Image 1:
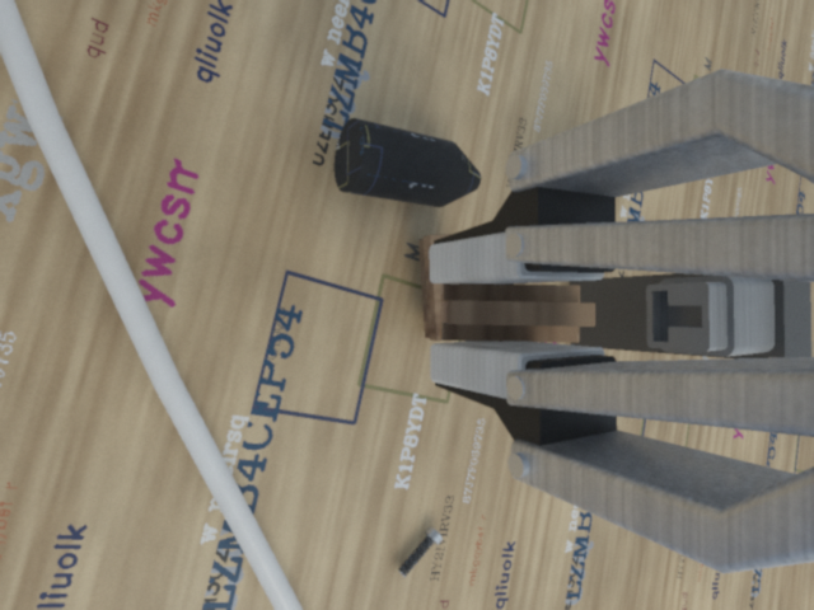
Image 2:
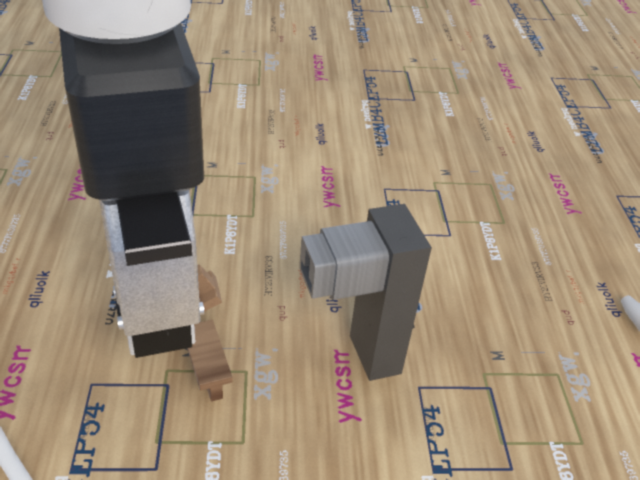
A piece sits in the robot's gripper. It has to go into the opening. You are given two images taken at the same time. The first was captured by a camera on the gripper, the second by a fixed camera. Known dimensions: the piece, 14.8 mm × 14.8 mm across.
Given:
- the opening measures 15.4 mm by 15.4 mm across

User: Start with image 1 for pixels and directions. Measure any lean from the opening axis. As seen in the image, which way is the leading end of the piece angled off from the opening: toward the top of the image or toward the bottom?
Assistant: bottom
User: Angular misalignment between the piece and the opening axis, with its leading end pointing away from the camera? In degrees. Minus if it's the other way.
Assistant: -28
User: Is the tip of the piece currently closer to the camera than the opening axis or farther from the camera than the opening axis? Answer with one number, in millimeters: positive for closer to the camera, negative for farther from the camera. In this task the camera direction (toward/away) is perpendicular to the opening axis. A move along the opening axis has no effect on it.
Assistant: 1
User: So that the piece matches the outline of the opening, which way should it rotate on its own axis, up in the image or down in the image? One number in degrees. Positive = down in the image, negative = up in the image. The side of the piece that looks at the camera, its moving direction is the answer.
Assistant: -1
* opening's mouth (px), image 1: [676, 316]
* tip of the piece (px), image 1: [584, 314]
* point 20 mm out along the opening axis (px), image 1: [631, 318]
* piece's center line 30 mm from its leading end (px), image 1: [465, 312]
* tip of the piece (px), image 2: [210, 279]
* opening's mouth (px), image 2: [306, 267]
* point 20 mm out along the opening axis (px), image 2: [259, 275]
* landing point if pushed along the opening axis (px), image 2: [306, 263]
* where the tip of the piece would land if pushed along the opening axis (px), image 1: [679, 311]
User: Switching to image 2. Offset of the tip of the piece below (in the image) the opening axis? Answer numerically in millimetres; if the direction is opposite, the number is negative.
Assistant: -2
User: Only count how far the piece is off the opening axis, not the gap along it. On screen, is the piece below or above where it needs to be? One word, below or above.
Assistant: above
